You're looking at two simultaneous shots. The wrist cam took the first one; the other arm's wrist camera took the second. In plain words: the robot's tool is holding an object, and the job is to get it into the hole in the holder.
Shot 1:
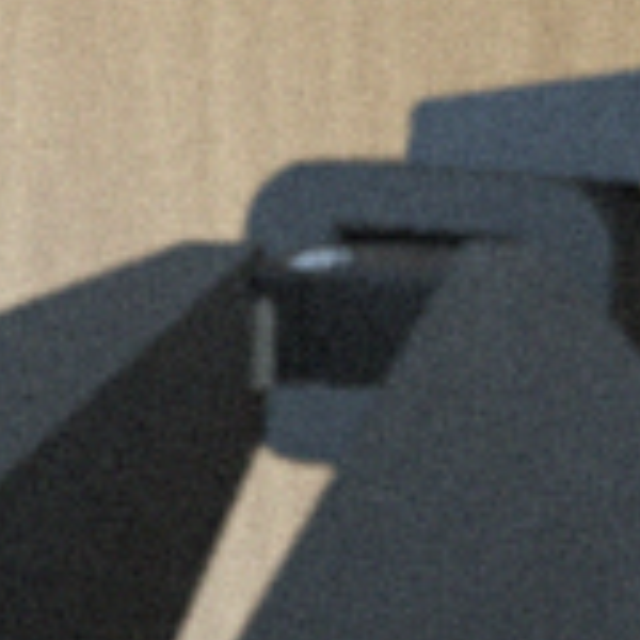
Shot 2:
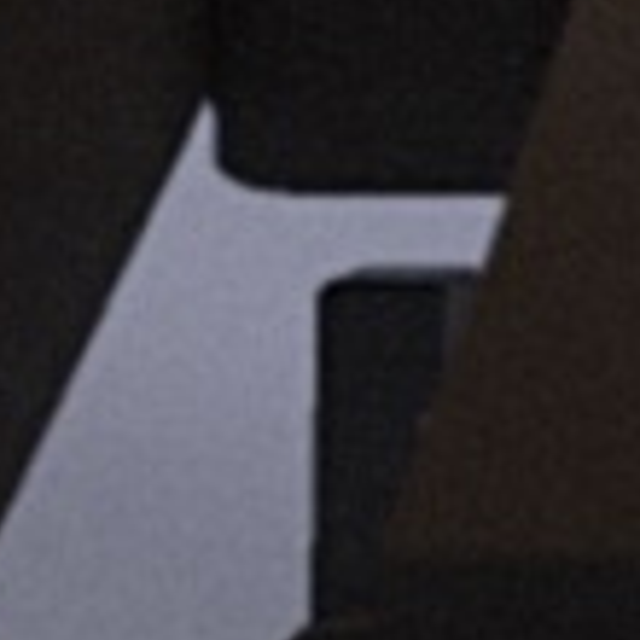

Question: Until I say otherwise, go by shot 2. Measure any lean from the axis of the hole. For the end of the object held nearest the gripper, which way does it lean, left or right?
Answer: left

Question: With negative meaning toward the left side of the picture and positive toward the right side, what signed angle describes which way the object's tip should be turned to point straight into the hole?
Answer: -2°

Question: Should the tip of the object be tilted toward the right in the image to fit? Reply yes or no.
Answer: no

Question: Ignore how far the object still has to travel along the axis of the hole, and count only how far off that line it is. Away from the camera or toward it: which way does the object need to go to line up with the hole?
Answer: away

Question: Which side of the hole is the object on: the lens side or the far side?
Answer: the lens side

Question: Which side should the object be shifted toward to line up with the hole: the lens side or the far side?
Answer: the far side

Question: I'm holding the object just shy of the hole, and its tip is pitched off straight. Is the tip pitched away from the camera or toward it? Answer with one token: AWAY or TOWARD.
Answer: AWAY

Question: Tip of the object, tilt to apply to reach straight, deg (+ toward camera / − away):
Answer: 17°

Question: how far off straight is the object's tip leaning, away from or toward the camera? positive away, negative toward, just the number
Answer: +17°

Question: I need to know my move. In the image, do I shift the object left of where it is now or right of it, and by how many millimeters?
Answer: Right of it, 1 mm
